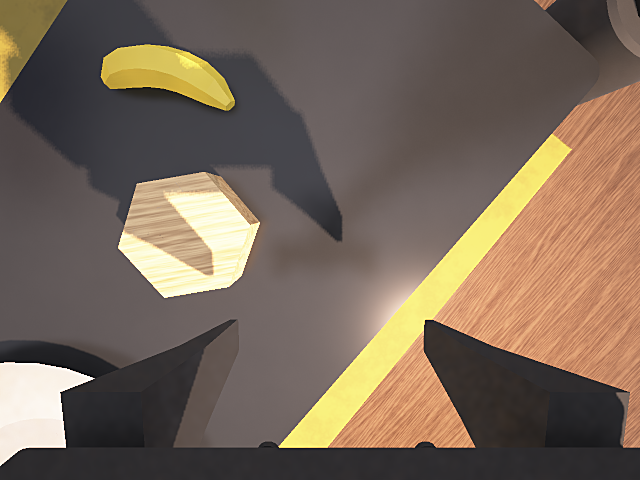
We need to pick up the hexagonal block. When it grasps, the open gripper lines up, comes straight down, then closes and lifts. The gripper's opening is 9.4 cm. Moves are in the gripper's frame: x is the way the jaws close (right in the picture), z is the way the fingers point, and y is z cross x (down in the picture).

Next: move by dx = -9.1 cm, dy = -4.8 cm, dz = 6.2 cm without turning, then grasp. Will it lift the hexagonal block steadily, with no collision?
Yes
